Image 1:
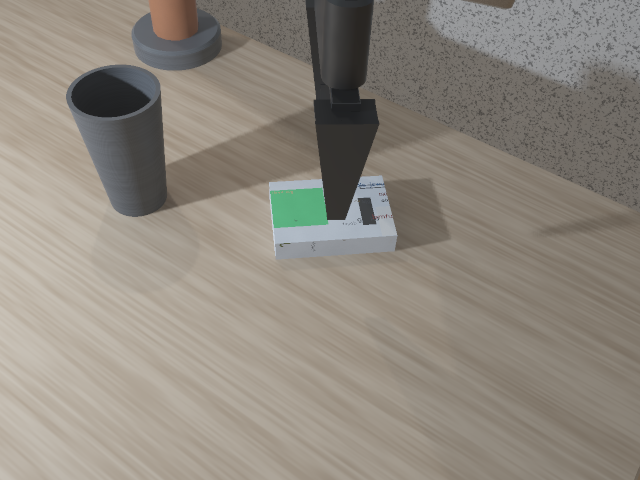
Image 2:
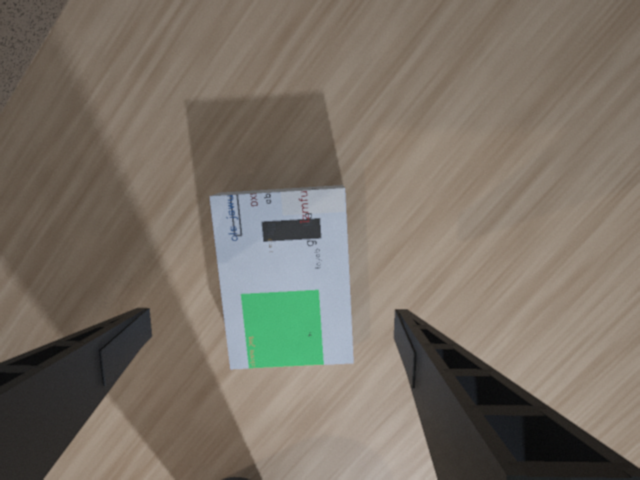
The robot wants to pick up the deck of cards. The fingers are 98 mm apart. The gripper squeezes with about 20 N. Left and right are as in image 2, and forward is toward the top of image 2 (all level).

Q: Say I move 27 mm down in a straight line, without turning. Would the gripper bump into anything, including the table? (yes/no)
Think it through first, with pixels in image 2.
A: Path of the gripper's tip: [272, 322] to [279, 298]
Height above the table: 63 mm to 35 mm
Nothing is in the way.
Answer: no
